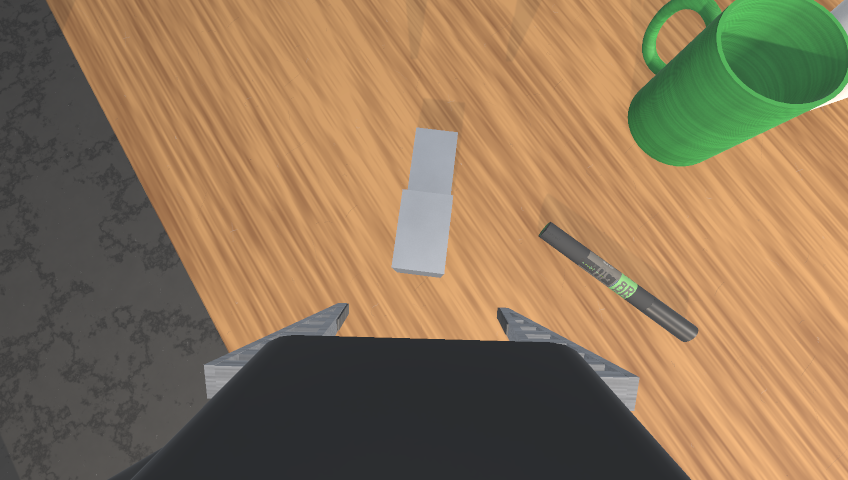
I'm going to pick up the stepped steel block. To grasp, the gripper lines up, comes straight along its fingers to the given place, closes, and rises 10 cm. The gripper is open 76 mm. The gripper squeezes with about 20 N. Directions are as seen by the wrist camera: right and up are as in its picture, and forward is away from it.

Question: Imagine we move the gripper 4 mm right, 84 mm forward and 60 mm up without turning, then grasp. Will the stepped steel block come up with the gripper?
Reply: Yes.
